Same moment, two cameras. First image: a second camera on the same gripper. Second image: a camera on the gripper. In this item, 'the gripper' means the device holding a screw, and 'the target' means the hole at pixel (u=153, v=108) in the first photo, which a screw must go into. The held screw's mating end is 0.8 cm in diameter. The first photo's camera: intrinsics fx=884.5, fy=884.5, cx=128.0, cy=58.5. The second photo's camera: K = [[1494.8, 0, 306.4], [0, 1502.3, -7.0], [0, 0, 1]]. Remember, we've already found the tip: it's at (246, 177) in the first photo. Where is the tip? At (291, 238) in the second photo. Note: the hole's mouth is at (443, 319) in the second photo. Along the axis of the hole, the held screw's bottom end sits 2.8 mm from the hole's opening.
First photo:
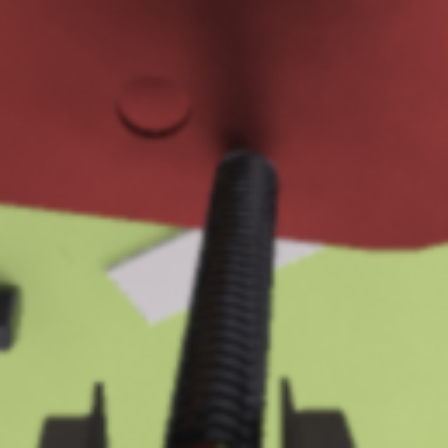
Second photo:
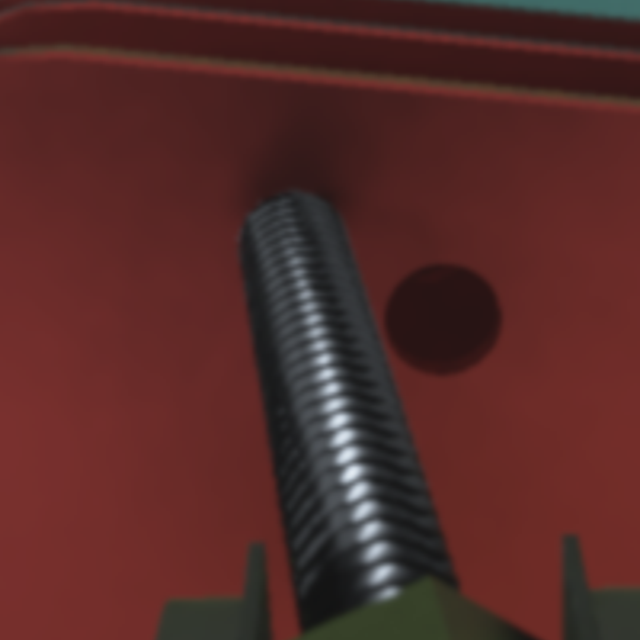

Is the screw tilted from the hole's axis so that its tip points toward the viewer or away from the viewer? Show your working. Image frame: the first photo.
If it were straight, the screw would be seen about 35° from end-on
It's seen about 30° from end-on
Its rear end leans 35 - 30 = 5° toward the viewer, so its tip points away from the viewer
So: Away
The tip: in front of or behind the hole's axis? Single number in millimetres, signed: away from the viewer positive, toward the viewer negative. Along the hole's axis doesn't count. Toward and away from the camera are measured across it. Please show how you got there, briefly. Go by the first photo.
The first photo: tip at (246, 177), hole at (153, 108)
The second photo: tip at (291, 238), hole at (443, 319)
Let g be the gap along the axis, d the offset away from the first photo's camera, and s the offset to the right in the first photo
s ≈ 11.3 mm
In the first photo it looks 6.9 mm out along the axis: 0.52 g + 0.85 d - 0.09 s = 6.9
In the second photo it looks -8.1 mm out along the axis: 0.4 g - 0.89 d - 0.22 s = -8.1
Solving: g = 2.8 mm, d = 7.6 mm
So: 7.6
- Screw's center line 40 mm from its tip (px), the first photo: (214, 434)
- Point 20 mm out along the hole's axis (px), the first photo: (141, 211)
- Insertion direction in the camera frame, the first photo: [0.08, -0.47, 0.88]
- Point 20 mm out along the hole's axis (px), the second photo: (476, 450)
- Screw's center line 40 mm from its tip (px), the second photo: (379, 604)
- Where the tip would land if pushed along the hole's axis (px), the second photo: (290, 225)
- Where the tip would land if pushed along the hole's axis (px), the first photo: (245, 164)
